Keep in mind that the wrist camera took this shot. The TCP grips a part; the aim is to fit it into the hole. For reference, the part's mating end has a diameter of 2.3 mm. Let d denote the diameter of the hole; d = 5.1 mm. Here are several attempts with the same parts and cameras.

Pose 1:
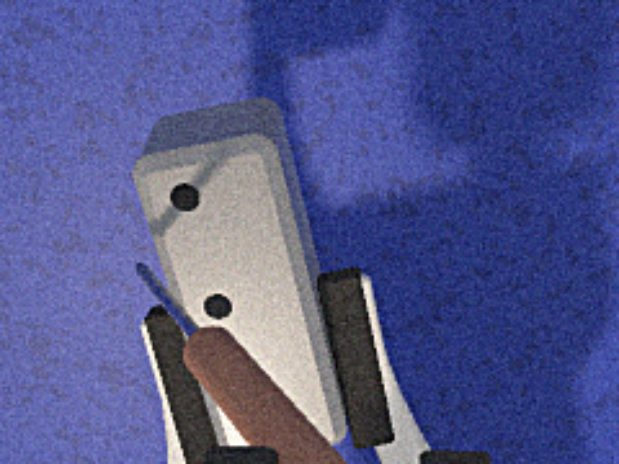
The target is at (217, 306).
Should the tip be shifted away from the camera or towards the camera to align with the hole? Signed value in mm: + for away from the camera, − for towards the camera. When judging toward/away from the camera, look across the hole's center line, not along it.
+4.9
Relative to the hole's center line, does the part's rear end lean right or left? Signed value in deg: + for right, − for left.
+23
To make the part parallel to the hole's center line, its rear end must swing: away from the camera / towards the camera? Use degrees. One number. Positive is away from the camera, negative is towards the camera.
+9
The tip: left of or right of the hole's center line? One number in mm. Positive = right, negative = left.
-15.4

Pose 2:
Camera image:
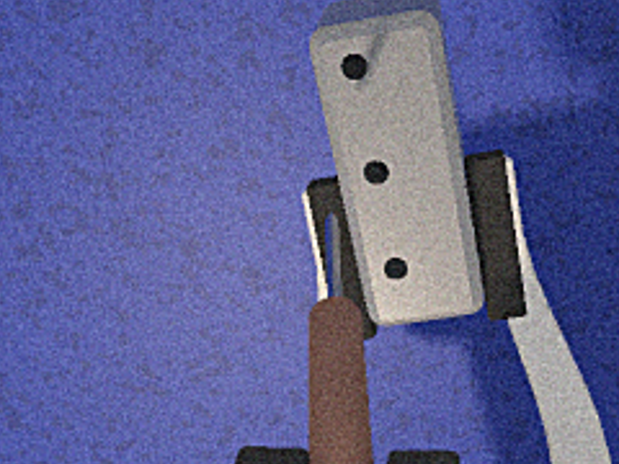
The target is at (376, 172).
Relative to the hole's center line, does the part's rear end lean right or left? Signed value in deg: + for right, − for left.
+7
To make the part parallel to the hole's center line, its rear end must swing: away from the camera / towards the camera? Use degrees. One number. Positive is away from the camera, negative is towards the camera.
-2
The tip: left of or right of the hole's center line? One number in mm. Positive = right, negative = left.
-6.7

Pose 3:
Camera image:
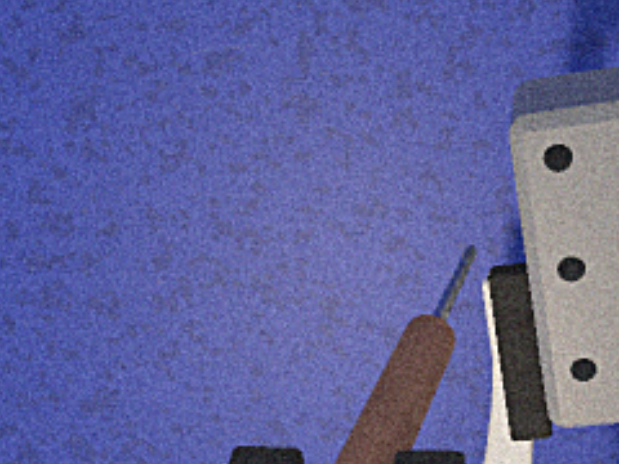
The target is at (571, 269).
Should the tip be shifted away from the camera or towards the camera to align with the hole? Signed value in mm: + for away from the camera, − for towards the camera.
+4.8
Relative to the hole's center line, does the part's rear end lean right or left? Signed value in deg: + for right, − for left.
-7
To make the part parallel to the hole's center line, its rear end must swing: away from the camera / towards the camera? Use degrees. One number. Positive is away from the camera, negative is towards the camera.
0
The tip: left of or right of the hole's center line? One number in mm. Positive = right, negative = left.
-17.7

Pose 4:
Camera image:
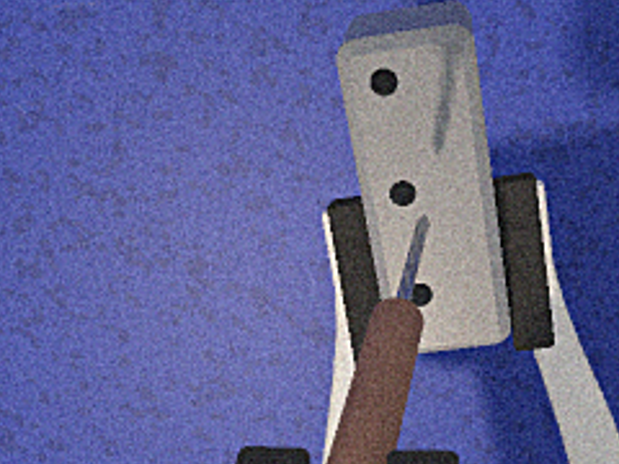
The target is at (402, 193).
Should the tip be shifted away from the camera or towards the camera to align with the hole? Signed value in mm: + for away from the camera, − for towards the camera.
+0.4
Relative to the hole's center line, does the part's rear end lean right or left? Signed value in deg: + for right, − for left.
-5
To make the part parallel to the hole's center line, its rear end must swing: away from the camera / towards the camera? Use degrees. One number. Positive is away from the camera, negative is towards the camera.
-5
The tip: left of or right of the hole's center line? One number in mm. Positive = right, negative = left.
+4.4

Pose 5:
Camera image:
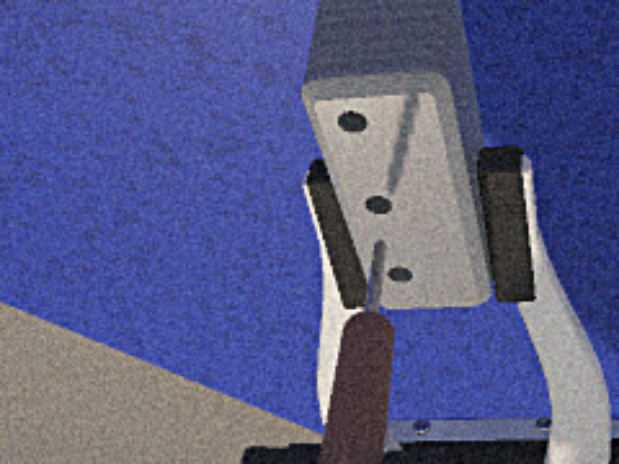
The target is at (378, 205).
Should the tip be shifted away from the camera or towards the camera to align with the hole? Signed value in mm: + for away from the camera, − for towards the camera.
-1.4
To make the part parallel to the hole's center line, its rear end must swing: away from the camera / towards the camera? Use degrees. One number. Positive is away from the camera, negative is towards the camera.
+29
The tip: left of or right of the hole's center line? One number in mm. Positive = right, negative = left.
+1.3

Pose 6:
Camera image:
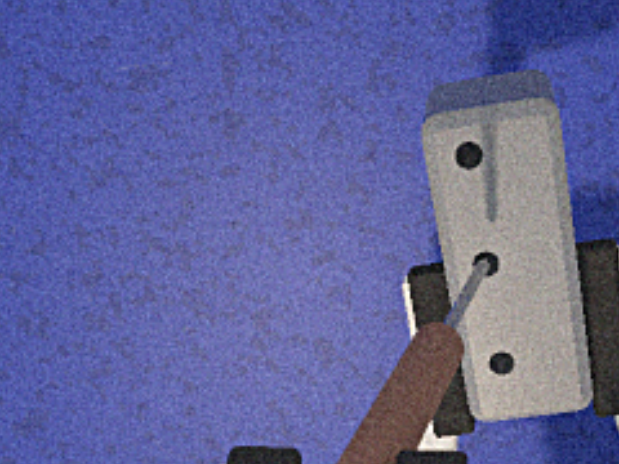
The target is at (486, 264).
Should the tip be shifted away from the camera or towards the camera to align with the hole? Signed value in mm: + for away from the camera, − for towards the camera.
+3.6
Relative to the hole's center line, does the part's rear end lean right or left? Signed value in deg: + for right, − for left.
-12
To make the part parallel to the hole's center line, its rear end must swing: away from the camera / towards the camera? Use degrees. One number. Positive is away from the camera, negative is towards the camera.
+1

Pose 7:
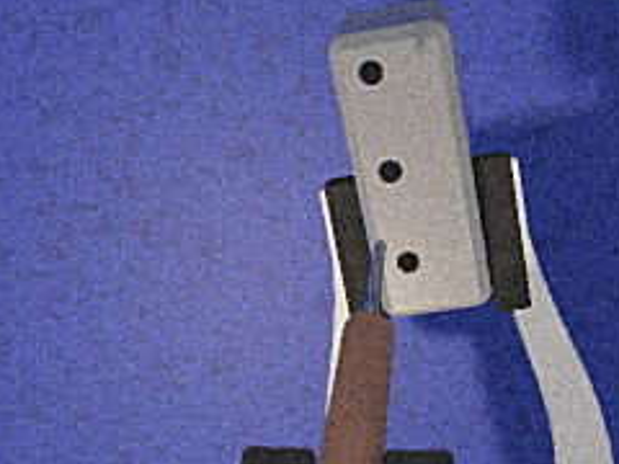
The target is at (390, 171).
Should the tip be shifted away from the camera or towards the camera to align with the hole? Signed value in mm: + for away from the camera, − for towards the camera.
0.0
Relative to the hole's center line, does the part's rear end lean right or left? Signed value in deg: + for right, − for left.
0
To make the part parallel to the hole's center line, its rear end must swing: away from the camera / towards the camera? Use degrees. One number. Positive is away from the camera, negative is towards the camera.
0
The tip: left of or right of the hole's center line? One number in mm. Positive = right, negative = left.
0.0

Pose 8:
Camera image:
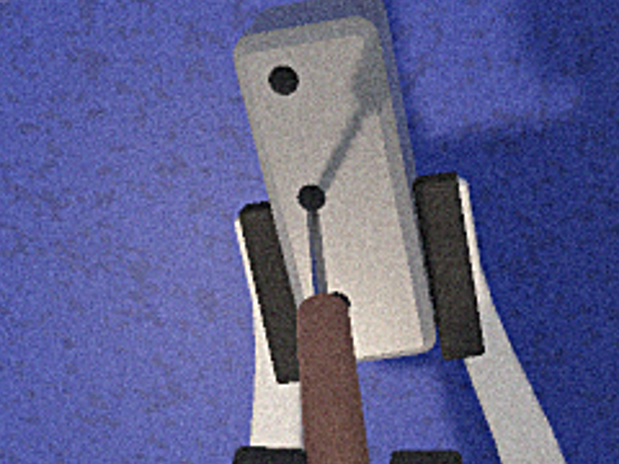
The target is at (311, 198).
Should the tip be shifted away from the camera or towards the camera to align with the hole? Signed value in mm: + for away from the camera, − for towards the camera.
-1.6
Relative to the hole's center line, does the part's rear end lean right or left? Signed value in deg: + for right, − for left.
+10
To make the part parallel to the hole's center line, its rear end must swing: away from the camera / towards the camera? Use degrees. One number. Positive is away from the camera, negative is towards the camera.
-2
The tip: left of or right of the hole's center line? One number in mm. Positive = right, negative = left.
+0.6
